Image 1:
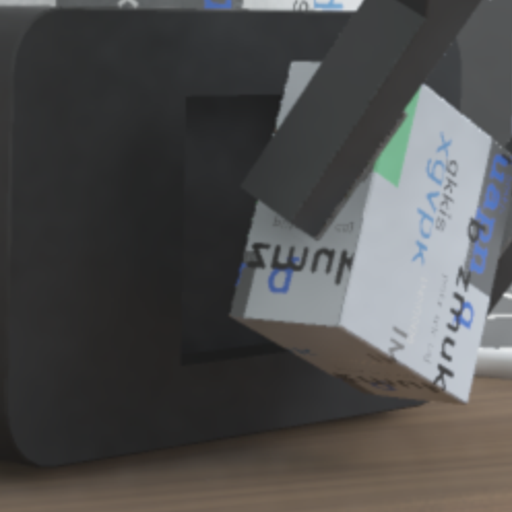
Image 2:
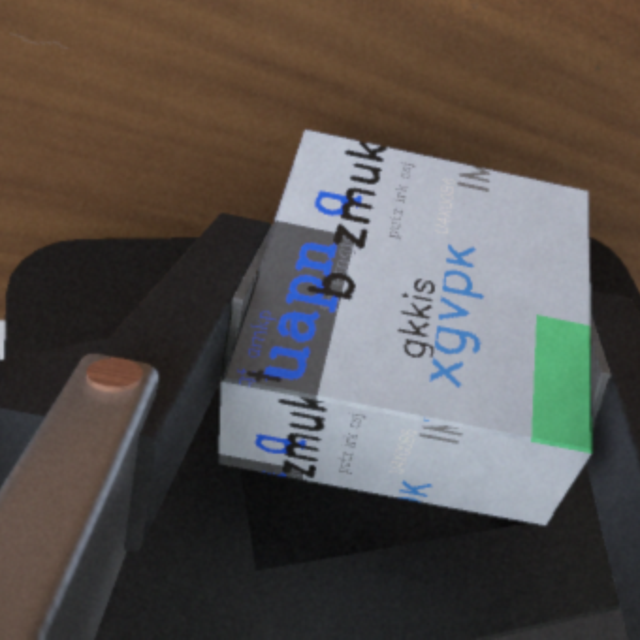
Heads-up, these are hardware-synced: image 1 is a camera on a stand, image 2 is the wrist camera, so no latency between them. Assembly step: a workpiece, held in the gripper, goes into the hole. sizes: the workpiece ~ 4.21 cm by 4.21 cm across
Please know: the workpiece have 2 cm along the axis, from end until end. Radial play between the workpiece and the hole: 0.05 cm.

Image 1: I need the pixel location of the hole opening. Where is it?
(272, 224)
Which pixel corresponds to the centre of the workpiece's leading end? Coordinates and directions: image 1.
(326, 231)
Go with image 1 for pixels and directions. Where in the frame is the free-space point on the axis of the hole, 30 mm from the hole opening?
(417, 238)
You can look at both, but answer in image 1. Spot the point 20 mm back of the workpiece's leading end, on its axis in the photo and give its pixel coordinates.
(434, 238)
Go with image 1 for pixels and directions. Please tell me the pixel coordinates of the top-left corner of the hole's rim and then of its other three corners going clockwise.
(186, 96), (358, 92), (353, 342), (180, 366)
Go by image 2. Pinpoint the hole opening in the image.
(376, 405)
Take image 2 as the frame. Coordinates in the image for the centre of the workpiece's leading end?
(406, 357)
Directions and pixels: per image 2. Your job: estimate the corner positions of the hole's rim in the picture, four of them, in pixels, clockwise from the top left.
(214, 298), (462, 287), (548, 519), (255, 571)
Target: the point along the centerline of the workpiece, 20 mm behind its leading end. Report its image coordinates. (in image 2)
(432, 271)
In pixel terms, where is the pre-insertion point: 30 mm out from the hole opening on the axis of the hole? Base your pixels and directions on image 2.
(435, 282)
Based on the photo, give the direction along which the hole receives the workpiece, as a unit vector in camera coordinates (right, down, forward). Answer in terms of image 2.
[-0.32, 0.70, 0.65]
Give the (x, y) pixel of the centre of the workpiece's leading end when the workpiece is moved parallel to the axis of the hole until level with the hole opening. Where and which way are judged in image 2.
(383, 404)
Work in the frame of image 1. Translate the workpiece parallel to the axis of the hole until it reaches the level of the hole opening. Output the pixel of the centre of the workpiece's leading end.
(267, 225)
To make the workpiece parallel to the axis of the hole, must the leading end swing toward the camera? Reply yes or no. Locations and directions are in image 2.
yes
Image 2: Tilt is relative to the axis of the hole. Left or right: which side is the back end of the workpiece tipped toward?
Left
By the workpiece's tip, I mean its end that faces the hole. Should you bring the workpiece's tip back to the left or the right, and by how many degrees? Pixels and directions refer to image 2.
The left, 6°
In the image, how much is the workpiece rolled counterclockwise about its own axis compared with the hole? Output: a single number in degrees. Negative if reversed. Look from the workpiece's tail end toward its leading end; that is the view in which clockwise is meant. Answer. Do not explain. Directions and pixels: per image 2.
-23
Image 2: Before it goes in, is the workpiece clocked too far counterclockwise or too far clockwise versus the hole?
clockwise
